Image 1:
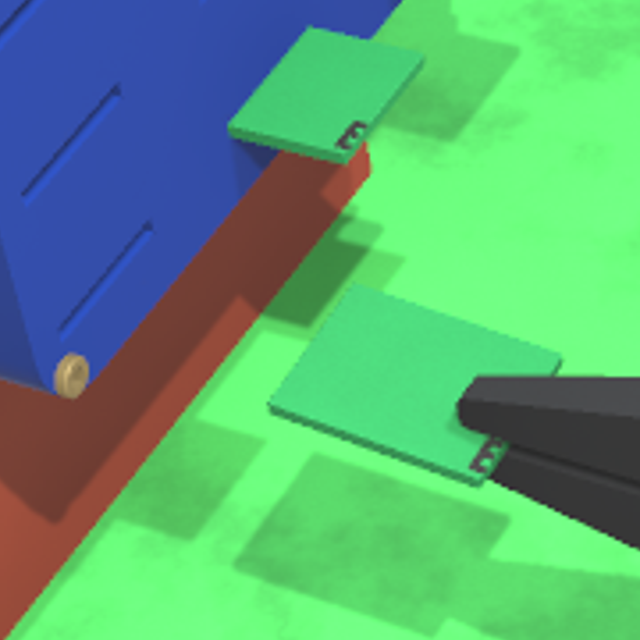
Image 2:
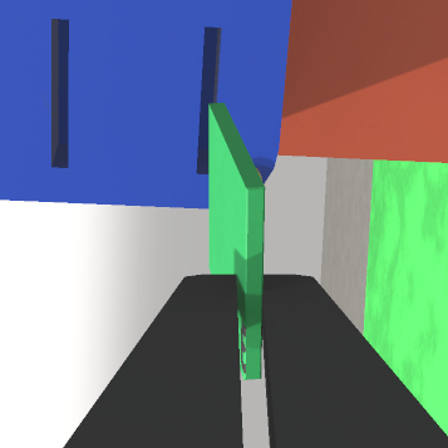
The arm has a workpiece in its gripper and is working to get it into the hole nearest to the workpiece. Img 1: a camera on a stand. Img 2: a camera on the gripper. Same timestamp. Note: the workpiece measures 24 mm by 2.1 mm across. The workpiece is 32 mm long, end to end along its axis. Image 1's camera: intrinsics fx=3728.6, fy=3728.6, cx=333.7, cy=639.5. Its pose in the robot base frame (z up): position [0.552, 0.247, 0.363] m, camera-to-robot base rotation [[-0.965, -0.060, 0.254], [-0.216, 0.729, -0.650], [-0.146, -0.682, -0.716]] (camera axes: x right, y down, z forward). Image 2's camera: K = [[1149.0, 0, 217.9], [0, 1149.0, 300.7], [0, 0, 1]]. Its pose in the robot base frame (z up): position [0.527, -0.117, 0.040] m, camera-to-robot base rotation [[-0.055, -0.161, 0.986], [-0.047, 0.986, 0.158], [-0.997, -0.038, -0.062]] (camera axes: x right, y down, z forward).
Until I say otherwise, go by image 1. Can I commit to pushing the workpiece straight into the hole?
Not yet. Swing the workpiece's tail end 4° up in the image and 4° towards the camera, pivoting on its leading end. Twist it 4° clockwise, as seen from its tail end. Shift the workpiece 0.0015 m up in the image and 0.0013 m away from the camera. Then push it straight in.
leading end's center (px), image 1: (310, 346)
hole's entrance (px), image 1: (106, 279)
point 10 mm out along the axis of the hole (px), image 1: (167, 296)
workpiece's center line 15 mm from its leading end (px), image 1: (408, 381)
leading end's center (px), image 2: (216, 187)
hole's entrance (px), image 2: (208, 102)
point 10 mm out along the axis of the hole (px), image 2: (210, 121)
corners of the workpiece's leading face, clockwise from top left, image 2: (208, 103), (224, 102), (223, 266), (209, 267)
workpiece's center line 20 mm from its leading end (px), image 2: (238, 245)
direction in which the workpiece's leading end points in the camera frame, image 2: [-0.14, -0.44, 0.89]
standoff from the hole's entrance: 0.0341 m
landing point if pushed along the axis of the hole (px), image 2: (208, 114)
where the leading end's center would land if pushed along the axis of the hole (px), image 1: (99, 289)
